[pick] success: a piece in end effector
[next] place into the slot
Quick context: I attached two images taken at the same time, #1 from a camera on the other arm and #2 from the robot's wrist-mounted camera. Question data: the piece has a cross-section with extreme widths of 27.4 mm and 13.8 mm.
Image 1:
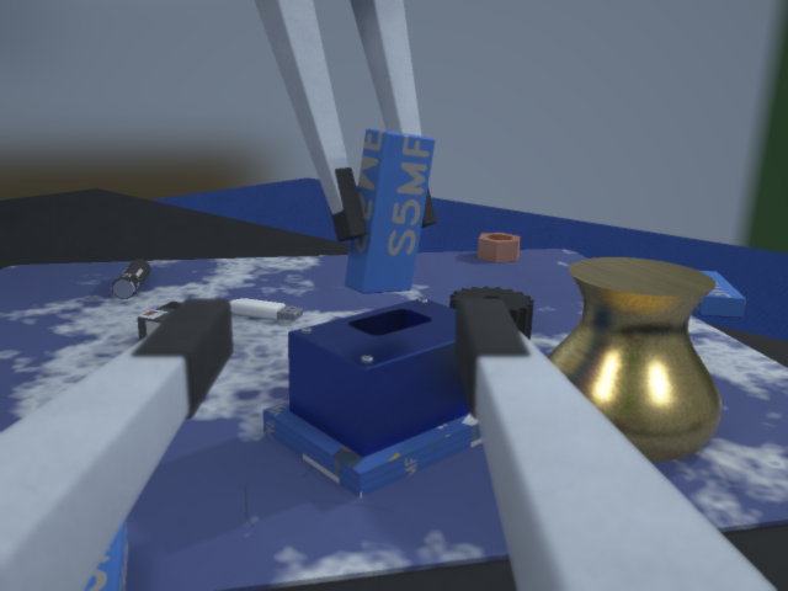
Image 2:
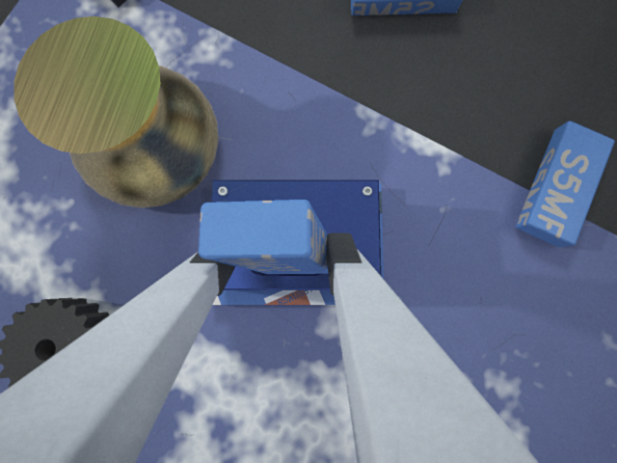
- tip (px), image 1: (378, 288)
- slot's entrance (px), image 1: (390, 321)
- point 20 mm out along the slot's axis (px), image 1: (391, 276)
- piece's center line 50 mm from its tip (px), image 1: (396, 169)
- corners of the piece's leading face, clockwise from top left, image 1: (344, 285), (391, 283), (410, 290), (363, 293)
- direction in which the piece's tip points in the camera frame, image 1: [-0.15, 0.96, 0.23]
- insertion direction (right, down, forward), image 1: [-0.03, 0.95, 0.30]
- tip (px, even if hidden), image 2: (297, 256)
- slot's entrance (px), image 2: (288, 251)
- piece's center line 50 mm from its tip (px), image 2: (267, 237)
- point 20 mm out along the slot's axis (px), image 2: (285, 247)
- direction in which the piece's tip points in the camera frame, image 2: [0.14, 0.17, 0.98]
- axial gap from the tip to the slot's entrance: 14.9 mm
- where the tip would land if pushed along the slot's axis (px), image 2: (298, 259)
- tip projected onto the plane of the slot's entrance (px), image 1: (377, 321)

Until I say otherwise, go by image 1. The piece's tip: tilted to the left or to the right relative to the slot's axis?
left

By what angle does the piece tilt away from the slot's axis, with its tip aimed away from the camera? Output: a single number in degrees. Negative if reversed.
-4

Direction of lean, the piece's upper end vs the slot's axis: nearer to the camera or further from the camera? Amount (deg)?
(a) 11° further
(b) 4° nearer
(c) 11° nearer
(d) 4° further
d

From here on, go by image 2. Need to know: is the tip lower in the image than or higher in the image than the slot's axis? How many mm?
lower, 3.2 mm
